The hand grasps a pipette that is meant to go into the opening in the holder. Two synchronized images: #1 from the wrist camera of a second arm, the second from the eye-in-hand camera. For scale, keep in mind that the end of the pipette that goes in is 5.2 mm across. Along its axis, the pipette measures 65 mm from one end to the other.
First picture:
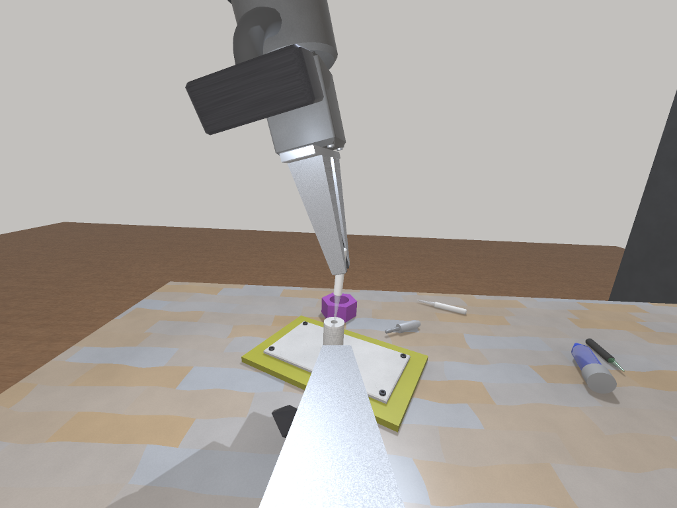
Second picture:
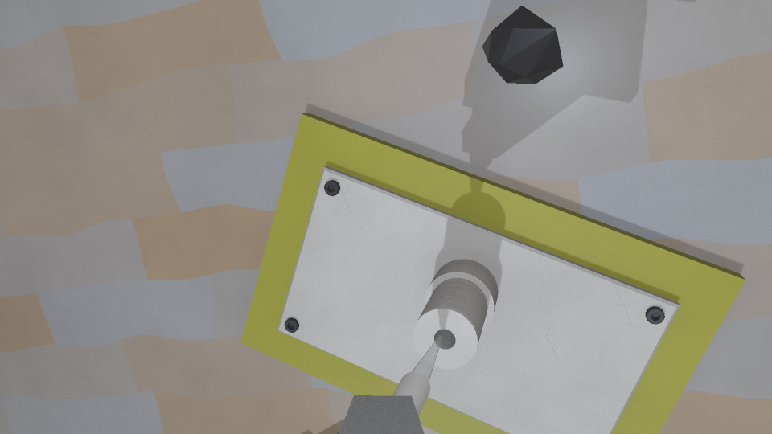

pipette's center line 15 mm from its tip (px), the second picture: (426, 364)
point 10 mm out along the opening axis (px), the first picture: (334, 311)
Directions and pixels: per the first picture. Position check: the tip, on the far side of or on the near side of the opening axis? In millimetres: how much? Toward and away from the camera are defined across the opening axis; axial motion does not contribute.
1.6 mm to the near side
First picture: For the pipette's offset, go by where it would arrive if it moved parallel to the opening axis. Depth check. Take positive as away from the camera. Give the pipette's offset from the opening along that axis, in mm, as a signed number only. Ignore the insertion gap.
-1.6
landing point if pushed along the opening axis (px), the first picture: (334, 322)
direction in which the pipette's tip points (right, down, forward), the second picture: [0.32, -0.27, 0.91]
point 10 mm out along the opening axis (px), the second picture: (438, 355)
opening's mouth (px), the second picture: (444, 339)
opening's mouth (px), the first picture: (334, 321)
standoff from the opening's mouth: 1.8 mm
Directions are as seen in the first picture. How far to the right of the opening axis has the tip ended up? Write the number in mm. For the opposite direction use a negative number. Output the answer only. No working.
0.6
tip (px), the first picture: (334, 320)
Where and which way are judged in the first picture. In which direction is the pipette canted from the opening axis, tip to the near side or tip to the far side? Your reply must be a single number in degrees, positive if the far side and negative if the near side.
-2
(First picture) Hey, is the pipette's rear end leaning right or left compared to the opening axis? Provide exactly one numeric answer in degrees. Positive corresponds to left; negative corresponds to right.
-3
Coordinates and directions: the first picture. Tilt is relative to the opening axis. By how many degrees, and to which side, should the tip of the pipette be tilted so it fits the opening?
3° to the right
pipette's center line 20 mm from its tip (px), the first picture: (337, 299)
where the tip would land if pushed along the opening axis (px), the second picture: (441, 334)
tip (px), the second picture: (440, 337)
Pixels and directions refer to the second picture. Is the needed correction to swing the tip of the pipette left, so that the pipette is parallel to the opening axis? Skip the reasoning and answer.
yes
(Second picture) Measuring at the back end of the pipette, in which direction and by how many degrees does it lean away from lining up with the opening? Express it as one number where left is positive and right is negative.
+2°
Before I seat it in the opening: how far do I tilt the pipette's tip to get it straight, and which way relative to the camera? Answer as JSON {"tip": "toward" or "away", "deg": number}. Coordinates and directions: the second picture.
{"tip": "away", "deg": 3}
